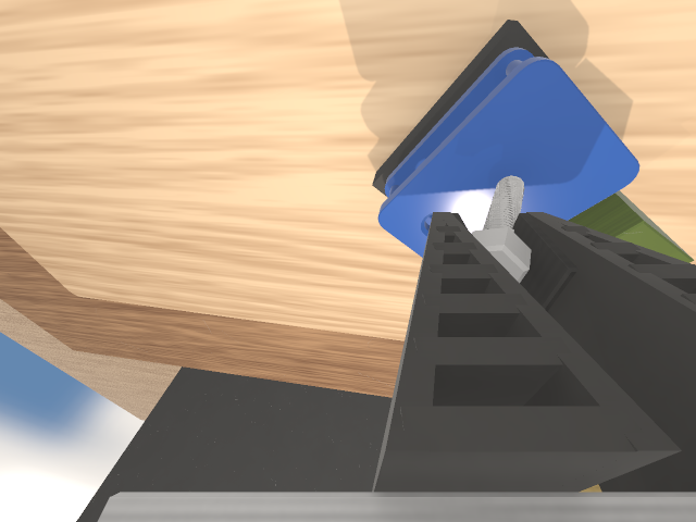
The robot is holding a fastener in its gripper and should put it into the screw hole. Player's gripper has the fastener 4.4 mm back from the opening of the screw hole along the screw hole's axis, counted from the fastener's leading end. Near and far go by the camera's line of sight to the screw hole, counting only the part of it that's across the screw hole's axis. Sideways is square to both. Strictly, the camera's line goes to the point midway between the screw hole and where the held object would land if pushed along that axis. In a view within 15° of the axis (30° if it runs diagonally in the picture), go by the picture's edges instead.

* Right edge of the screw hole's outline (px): [449, 222]
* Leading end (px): [510, 187]
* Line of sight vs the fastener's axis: 24°
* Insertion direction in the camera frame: [0.20, -0.66, 0.73]

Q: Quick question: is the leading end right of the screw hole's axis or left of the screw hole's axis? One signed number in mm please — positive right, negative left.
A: +25.3

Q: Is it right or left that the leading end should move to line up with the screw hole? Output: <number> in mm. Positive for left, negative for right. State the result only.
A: +25.3
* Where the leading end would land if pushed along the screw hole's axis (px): [507, 181]

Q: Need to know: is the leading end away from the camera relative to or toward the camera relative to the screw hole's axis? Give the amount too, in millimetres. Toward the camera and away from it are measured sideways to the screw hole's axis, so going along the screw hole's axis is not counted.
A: Toward, 10.6 mm

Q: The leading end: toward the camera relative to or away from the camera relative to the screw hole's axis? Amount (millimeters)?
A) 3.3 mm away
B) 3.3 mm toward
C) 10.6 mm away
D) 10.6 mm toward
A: D
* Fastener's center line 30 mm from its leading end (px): [498, 237]

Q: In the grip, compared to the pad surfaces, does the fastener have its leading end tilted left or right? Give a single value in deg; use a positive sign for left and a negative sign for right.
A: -29

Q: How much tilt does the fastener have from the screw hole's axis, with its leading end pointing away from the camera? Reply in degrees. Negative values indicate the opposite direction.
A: +8

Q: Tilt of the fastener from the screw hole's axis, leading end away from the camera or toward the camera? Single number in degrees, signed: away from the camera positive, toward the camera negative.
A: +8
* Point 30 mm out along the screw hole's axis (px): [439, 280]
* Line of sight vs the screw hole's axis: 34°

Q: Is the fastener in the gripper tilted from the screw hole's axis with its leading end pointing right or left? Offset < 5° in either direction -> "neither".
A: Right

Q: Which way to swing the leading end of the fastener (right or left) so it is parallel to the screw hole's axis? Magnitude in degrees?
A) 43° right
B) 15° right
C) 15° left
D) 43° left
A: C
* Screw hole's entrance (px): [437, 225]
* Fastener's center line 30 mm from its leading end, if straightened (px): [537, 245]
